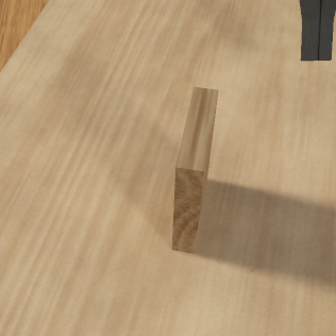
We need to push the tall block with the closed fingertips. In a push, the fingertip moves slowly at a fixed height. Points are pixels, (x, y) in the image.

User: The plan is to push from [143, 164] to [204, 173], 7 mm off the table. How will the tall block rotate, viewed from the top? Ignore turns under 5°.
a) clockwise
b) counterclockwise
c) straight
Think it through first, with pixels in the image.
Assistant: In the image, it goes mostly right.
The center of mass is at [194, 173]. Projected to the push's height, it's at [191, 205].
The push's line passes above the center of mass.
Pushing right, above the center of mass, turns it clockwise.
Answer: a
